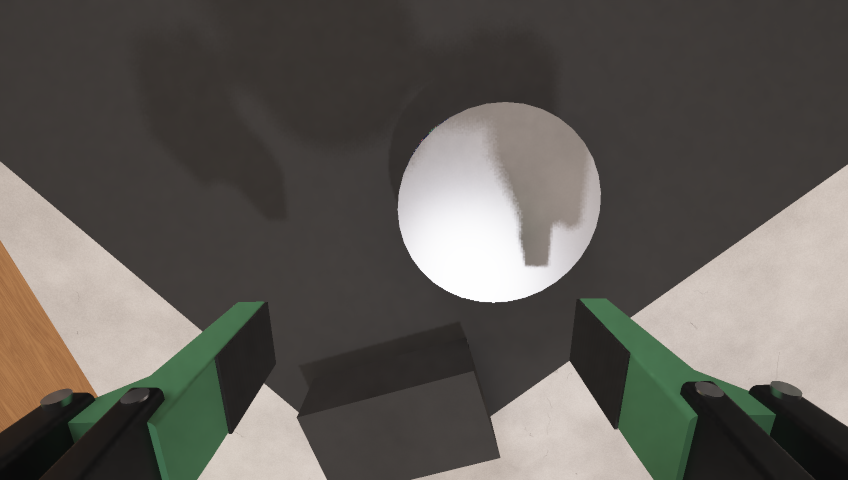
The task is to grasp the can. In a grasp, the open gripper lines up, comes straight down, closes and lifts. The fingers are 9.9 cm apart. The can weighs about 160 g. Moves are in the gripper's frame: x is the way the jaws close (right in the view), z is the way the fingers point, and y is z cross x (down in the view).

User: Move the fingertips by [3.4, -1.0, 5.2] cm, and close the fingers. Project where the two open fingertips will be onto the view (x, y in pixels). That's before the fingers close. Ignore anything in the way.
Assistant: [387, 253] and [602, 251]

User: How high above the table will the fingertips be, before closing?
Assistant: 2.6 cm

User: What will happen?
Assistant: It's held firmly, and lifts cleanly.

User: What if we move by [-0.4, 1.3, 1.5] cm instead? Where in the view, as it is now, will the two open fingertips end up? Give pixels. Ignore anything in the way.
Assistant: [281, 343] and [543, 340]

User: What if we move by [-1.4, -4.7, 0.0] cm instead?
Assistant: [205, 189] and [543, 186]

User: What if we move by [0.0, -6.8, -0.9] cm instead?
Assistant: [225, 112] and [615, 109]

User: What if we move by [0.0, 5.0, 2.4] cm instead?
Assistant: [308, 406] and [538, 404]

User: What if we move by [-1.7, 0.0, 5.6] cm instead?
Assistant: [281, 271] and [490, 269]

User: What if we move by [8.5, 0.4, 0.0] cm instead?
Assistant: [529, 342] and [824, 339]

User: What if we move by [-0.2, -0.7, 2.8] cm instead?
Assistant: [291, 282] and [541, 279]
